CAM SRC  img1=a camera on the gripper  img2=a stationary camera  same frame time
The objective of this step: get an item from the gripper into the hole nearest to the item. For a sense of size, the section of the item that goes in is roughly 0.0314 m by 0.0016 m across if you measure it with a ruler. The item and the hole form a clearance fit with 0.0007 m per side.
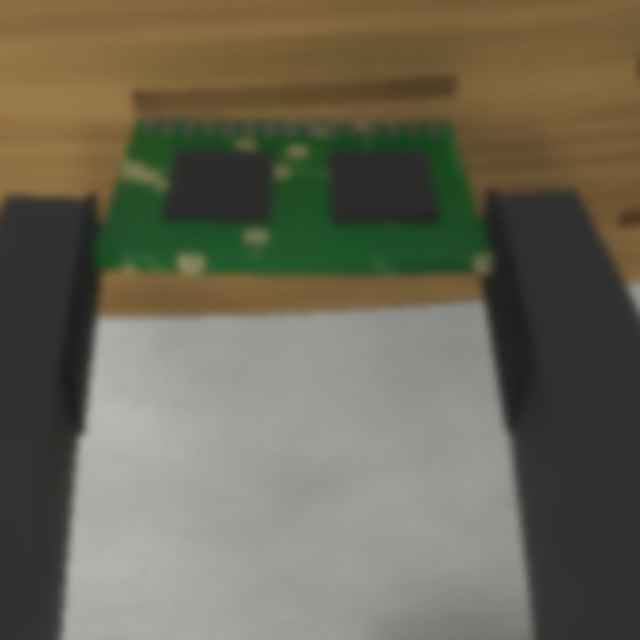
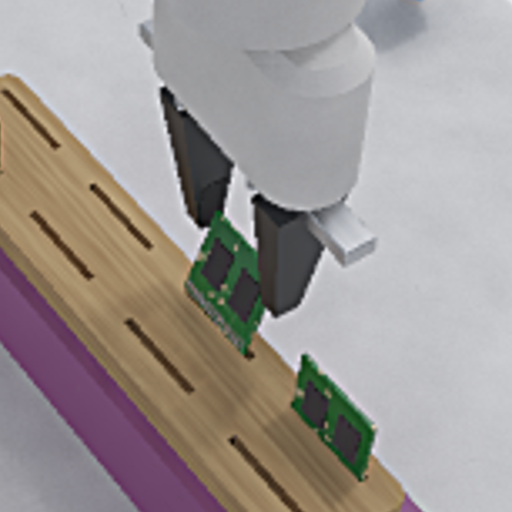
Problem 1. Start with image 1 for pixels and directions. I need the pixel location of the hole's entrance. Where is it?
(294, 96)
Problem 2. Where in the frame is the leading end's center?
(293, 128)
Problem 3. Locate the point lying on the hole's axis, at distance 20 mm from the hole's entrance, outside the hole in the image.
(299, 236)
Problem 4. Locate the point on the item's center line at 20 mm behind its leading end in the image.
(292, 214)
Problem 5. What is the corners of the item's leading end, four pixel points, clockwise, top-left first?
(136, 116), (450, 119), (450, 134), (137, 131)
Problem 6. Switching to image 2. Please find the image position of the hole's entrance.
(219, 323)
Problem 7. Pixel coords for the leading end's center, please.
(214, 320)
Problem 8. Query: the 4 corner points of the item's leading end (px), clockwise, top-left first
(183, 286), (187, 285), (245, 354), (241, 355)
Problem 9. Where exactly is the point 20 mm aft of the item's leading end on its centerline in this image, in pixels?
(236, 270)
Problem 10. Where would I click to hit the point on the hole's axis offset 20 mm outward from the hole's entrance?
(225, 280)
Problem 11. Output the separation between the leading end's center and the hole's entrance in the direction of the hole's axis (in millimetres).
2.6
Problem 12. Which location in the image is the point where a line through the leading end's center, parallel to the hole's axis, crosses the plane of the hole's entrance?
(213, 325)
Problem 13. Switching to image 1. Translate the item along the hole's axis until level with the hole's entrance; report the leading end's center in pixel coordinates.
(293, 111)
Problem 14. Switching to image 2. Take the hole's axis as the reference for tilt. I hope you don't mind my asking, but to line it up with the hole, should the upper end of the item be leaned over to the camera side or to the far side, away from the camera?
Camera side
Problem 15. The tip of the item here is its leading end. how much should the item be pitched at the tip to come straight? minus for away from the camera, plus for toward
-14°
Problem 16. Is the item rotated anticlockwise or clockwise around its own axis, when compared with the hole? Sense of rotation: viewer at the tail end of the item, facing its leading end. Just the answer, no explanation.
Clockwise
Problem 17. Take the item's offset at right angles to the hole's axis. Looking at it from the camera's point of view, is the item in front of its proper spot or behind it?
front
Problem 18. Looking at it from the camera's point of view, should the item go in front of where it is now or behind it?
behind
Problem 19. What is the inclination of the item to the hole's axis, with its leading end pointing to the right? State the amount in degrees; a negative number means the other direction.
-13
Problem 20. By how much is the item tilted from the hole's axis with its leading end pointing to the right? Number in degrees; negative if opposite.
-13
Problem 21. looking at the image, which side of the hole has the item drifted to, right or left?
left
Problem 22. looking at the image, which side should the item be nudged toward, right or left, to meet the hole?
right
